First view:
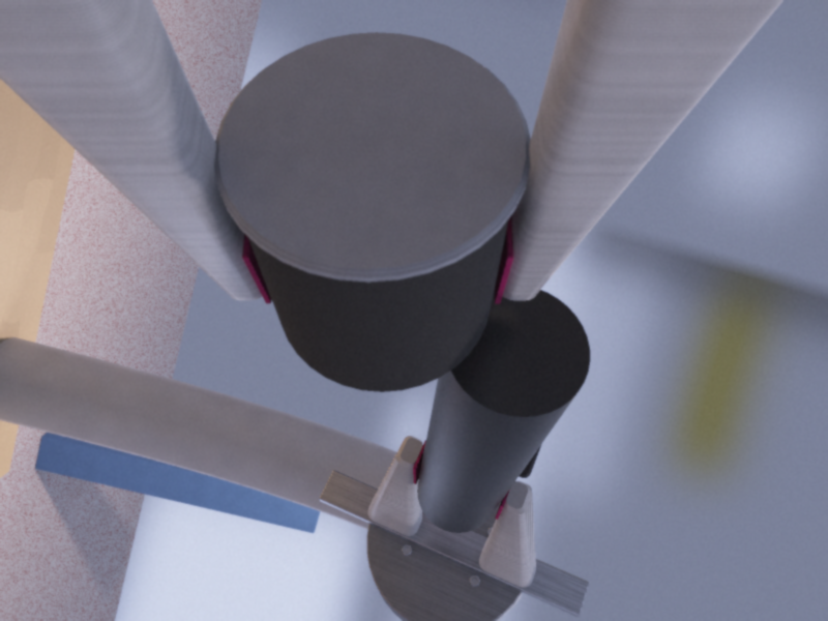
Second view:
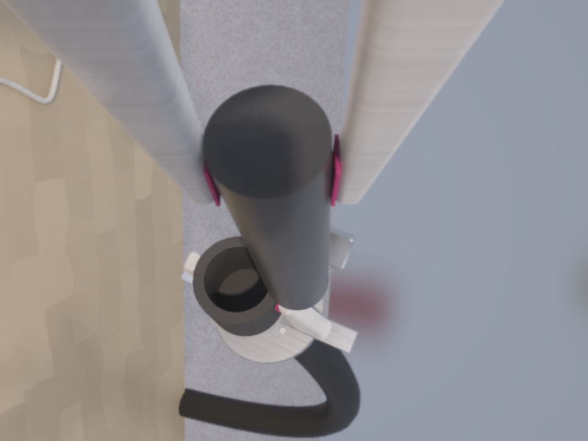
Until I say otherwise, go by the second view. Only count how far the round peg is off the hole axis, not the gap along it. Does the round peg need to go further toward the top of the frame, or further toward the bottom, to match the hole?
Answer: Further toward the top

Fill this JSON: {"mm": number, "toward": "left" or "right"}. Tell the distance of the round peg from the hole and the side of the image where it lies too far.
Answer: {"mm": 27, "toward": "right"}

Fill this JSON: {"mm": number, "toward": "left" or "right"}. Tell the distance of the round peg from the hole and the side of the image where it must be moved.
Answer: {"mm": 27, "toward": "left"}

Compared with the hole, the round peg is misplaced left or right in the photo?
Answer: Right

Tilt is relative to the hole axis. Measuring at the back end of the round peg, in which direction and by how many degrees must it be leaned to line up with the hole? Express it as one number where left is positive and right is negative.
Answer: -2.4°

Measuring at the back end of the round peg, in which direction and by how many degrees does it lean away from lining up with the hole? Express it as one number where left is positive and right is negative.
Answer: +2.4°
